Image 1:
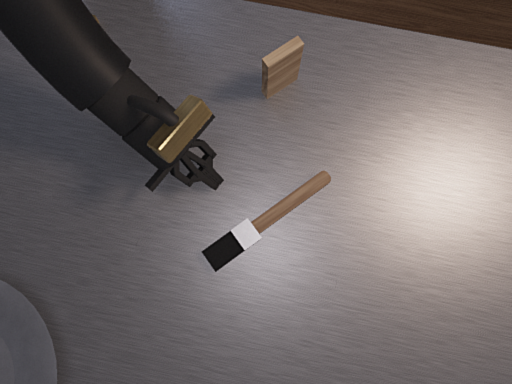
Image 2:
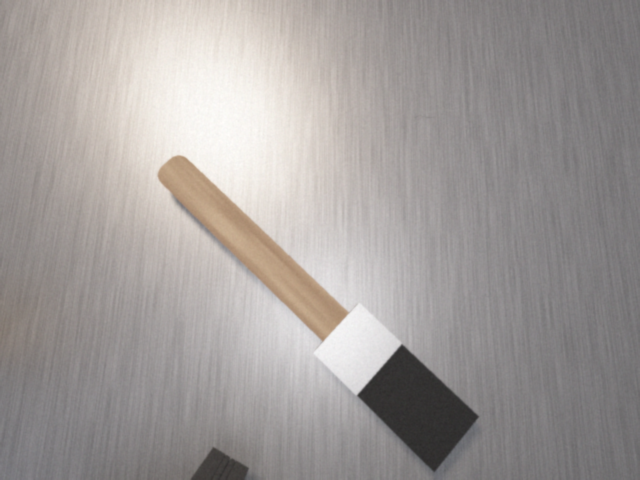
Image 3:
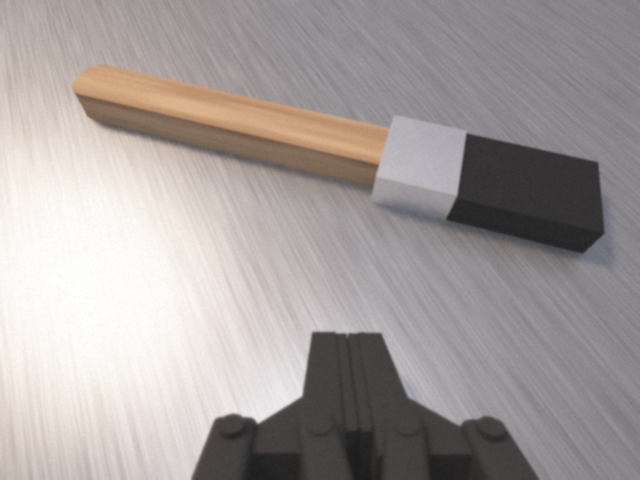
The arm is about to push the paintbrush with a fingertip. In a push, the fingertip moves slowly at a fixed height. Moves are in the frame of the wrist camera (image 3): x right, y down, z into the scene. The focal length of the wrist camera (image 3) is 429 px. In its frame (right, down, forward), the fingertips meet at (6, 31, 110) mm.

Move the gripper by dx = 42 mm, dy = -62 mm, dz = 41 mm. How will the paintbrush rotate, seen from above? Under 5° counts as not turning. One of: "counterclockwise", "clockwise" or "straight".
counterclockwise

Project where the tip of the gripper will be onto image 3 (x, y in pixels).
(457, 153)

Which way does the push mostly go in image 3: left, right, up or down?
up

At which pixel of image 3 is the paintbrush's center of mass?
(351, 150)

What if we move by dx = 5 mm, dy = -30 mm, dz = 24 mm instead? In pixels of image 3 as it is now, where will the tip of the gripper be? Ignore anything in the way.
(356, 243)

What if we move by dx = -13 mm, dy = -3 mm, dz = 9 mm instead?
(296, 342)

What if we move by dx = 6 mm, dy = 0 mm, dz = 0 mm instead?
(367, 360)

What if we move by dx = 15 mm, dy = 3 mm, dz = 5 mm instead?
(401, 367)
